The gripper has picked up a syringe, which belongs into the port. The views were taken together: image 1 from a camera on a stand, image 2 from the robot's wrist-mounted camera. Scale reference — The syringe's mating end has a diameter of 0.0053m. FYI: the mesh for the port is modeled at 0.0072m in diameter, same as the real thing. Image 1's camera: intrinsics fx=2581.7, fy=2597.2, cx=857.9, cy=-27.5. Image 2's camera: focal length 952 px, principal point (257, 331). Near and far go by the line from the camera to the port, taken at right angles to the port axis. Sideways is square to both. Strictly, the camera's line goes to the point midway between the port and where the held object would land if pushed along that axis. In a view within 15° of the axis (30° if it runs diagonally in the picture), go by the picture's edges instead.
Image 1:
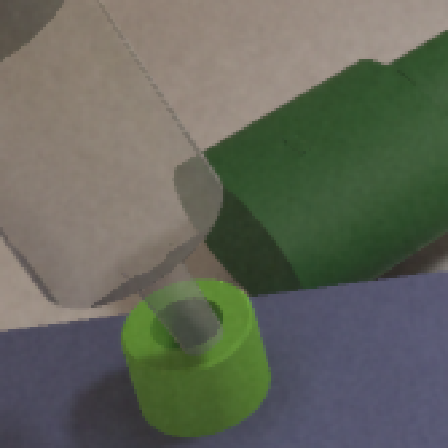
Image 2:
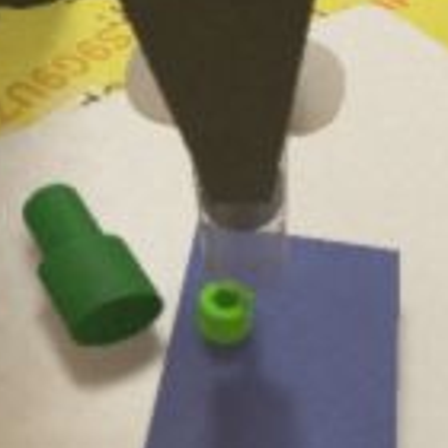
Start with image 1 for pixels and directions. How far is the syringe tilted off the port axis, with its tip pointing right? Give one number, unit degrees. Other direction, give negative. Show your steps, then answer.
Tip at (203, 339)
30 mm back along its center line: (48, 115)
If it were straight, that would be at (138, 107)
The difference has a component of 89.3 px left
At about 11.43 px/mm, that's 89.3 / 11.43 = 7.8 mm
Its rear end leans asin(7.8 / 30) = 15° that way, so its tip points right
Final answer: 15
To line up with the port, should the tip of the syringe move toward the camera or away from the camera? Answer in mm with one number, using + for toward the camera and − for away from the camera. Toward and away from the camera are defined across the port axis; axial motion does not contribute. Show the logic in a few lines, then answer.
Image 1: tip at (203, 339), port at (186, 323)
Image 2: tip at (247, 288), port at (226, 298)
Let g be the gap along the axis, d the offset away from image 1's camera, and s the offset to the right in image 1
s ≈ 1.1 mm
In image 1 it looks -1.9 mm out along the axis: 0.73 g + 0.68 d = -1.9
In image 2 it looks 5.0 mm across the axis (right is positive): -0.99 d - 0.17 s = 5.0
Solving: g = 2.3 mm, d = -5.2 mm
Final answer: -5.2
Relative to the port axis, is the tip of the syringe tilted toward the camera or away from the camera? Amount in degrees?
toward, 8°
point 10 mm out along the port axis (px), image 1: (165, 251)
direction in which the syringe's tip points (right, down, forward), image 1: [0.33, 0.76, 0.56]
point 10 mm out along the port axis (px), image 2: (228, 270)
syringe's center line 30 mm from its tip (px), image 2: (243, 225)
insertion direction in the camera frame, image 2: [-0.09, 0.66, 0.75]
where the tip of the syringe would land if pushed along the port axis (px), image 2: (246, 294)
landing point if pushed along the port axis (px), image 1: (208, 355)
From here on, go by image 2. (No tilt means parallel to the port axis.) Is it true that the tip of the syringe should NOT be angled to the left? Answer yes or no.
no
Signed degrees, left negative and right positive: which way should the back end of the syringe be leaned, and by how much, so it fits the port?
+5°
